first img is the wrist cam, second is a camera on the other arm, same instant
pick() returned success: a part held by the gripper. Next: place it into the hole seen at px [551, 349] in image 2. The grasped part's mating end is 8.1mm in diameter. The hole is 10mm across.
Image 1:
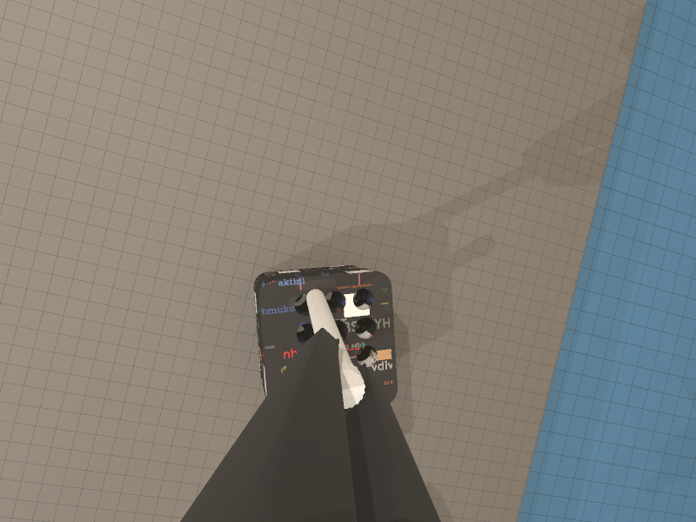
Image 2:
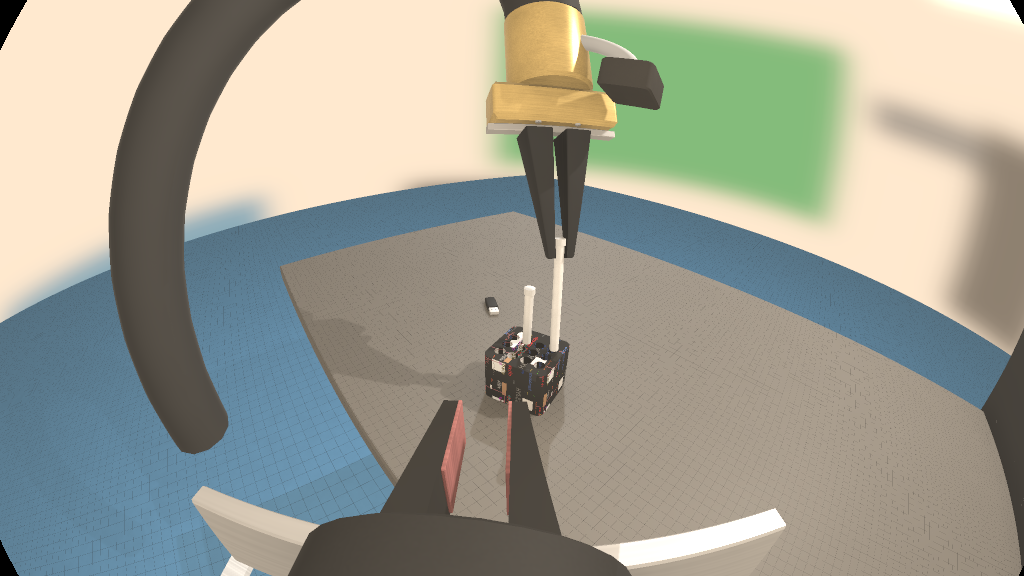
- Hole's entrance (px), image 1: [305, 304]
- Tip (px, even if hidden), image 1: [315, 297]
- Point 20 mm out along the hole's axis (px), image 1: [313, 311]
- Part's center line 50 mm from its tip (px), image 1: [325, 329]
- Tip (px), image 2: [553, 349]
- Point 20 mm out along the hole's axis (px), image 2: [553, 331]
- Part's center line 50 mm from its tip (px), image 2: [557, 298]
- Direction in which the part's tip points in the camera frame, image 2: [-0.02, 0.94, 0.33]
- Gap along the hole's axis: 4 mm
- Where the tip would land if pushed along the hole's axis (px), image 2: [553, 353]
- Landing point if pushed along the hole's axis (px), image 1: [313, 296]

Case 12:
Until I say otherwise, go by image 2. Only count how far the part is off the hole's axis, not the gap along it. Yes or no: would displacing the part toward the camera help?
No

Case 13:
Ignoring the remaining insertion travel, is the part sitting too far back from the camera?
No.

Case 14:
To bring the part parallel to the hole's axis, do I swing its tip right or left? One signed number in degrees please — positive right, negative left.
-2

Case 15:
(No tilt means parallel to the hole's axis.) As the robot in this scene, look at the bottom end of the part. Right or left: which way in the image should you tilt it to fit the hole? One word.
left

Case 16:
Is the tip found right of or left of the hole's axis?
Right

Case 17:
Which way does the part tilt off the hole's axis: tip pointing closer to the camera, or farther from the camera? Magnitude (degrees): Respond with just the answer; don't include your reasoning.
Closer, 7 deg

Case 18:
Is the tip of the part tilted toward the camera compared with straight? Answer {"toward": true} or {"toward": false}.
{"toward": true}

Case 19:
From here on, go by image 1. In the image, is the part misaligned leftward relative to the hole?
No

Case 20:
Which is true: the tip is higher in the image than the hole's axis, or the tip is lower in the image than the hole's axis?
Higher

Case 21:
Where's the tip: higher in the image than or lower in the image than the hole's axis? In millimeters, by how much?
Higher, 4 mm
